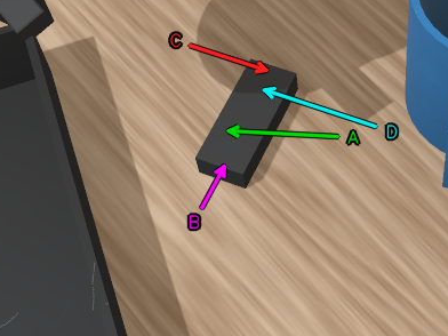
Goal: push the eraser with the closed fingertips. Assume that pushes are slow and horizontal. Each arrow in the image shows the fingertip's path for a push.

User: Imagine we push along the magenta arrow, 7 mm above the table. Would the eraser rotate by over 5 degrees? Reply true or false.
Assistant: false

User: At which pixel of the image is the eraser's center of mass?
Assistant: [248, 122]

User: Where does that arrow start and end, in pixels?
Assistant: From [201, 207] to [224, 166]
